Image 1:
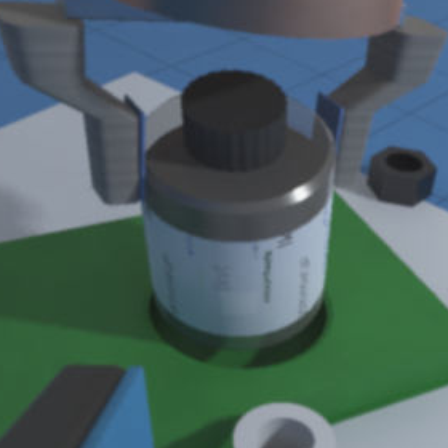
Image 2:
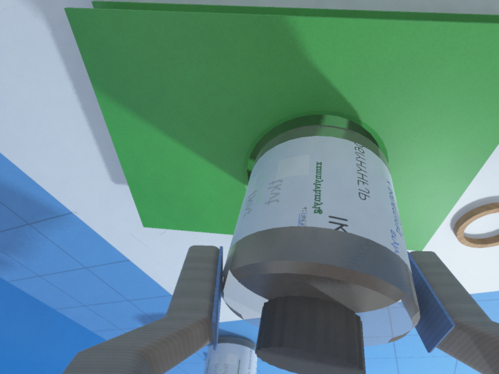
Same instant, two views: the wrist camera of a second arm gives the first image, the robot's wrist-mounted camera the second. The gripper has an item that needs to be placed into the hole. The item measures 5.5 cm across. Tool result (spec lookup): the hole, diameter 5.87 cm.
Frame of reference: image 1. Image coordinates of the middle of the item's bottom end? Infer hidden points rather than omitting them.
(239, 289)
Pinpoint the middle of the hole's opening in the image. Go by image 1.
(239, 305)
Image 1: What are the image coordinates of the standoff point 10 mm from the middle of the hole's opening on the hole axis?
(240, 281)
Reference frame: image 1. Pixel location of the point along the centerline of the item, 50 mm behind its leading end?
(235, 162)
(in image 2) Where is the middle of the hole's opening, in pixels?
(312, 176)
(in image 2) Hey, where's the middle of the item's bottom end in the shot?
(317, 177)
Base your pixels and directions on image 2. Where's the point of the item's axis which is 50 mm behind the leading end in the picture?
(311, 291)
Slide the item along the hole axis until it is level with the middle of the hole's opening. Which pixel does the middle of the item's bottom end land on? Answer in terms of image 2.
(316, 171)
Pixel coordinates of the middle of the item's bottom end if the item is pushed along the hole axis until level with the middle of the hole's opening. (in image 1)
(238, 299)
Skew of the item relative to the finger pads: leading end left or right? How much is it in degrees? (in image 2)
right, 12 degrees
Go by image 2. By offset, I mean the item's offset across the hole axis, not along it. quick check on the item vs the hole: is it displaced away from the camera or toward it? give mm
toward the camera, 2.5 mm
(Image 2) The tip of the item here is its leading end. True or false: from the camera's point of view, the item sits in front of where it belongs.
True
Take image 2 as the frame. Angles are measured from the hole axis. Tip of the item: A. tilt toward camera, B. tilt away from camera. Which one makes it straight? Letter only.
B
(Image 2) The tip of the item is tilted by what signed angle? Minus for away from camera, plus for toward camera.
+4°
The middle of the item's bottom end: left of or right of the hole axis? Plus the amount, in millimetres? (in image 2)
right, 2.0 mm
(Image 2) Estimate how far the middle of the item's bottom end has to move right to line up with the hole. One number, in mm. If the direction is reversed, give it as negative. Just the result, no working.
-2.0
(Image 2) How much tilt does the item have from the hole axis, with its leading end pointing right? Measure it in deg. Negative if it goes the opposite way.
8
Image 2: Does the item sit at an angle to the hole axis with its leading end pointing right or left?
right
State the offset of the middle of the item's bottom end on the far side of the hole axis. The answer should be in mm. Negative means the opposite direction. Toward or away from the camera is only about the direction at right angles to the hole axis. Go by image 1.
3.2
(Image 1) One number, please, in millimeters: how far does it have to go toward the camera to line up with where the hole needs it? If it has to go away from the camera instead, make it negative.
+3.2 mm
